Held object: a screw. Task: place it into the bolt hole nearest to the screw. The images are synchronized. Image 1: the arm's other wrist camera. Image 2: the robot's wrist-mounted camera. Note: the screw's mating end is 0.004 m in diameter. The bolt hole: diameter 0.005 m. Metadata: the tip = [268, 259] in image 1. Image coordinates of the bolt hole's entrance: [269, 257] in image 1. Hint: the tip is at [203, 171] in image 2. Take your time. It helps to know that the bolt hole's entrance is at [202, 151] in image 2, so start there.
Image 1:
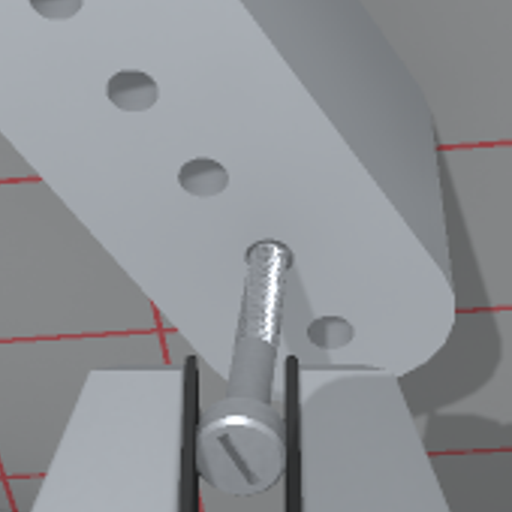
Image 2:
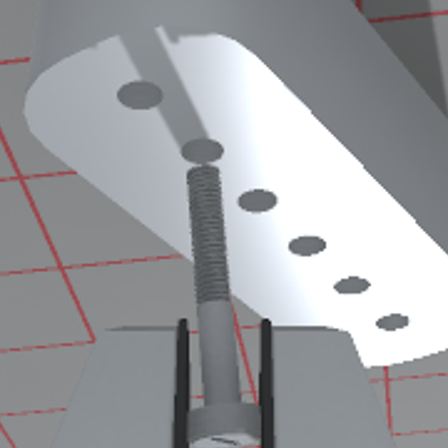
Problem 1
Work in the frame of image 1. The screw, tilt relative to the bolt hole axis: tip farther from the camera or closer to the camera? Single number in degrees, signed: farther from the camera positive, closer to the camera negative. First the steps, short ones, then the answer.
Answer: If it were straight, the screw would be seen about 45° from end-on
It's seen about 33° from end-on
Its back end leans 45 - 33 = 12° closer to the camera, so its tip points farther from the camera
Answer: 12

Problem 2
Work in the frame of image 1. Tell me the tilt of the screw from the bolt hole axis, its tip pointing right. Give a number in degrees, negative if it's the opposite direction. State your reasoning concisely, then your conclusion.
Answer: Tip at [268, 259]
20 mm back along its center line: [249, 387]
If it were straight, that would be at [263, 425]
The difference has a component of 14.7 px left
At about 11.48 px/mm, that's 14.7 / 11.48 = 1.3 mm
Its back end leans asin(1.3 / 20) = 4° that way, so its tip points right
Answer: 4

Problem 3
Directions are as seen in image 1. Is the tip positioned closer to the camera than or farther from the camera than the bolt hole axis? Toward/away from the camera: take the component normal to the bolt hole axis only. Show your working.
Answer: Image 1: tip at [268, 259], bolt hole at [269, 257]
Image 2: tip at [203, 171], bolt hole at [202, 151]
Let g be the gap along the axis, d the offset away from image 1's camera, and s the offset to the right in image 1
s ≈ -0.1 mm
In image 1 it looks 0.1 mm out along the axis: 0.7 g + 0.71 d = 0.1
In image 2 it looks 2.2 mm out along the axis: 0.81 g - 0.59 d - 0.01 s = 2.2
Solving: g = 1.6 mm, d = -1.5 mm
Answer: Closer
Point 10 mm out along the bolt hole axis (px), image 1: [267, 333]
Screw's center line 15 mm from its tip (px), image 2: [214, 301]
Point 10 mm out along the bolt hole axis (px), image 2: [203, 227]
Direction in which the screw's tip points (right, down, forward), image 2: [-0.09, -0.82, 0.57]
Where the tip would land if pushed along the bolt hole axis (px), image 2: [202, 159]
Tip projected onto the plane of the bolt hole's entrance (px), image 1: [269, 247]

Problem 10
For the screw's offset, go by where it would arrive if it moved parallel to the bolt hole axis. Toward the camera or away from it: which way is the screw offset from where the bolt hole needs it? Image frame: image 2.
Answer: Away

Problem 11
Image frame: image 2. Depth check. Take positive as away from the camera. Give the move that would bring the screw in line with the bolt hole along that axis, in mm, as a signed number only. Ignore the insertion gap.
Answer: -1.5
